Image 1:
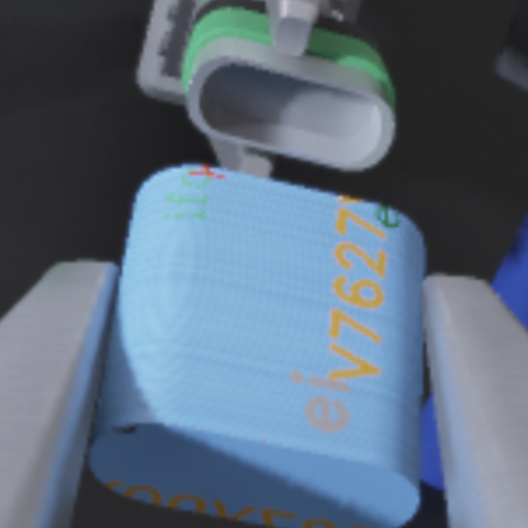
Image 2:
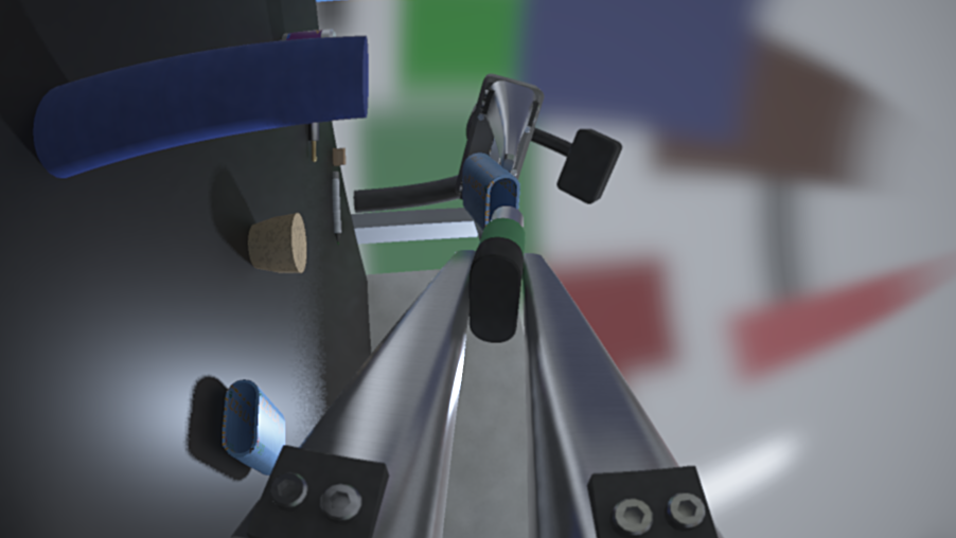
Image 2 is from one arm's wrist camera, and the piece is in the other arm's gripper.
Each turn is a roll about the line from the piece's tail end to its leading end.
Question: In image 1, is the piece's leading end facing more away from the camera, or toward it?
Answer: away
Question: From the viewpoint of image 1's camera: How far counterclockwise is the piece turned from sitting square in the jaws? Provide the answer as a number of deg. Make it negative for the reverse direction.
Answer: -12.6
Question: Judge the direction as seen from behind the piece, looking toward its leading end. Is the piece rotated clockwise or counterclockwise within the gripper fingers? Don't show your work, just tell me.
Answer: clockwise
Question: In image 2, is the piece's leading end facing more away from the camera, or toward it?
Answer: toward
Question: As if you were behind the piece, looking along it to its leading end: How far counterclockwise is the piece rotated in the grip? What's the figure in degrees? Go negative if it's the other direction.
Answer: -12.6
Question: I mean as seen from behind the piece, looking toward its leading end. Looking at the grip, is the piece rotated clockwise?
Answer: yes
